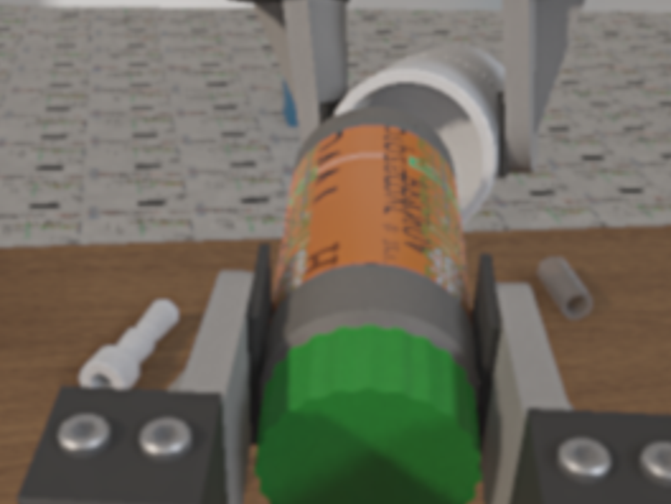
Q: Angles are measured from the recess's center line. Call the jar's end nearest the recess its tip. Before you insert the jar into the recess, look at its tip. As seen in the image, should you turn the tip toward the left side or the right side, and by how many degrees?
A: The right side, 14 degrees
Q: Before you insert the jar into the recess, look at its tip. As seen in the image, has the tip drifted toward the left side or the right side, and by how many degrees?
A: The left side, 14 degrees
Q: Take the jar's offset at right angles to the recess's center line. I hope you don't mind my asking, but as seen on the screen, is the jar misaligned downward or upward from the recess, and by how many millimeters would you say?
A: Upward, 3.1 mm
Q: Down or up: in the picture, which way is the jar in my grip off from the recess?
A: up
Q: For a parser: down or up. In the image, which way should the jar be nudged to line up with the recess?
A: down
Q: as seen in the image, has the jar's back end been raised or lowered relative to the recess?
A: it's been lowered.
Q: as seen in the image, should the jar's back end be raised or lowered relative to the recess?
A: it should be raised.
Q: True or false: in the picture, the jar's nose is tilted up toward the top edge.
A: True
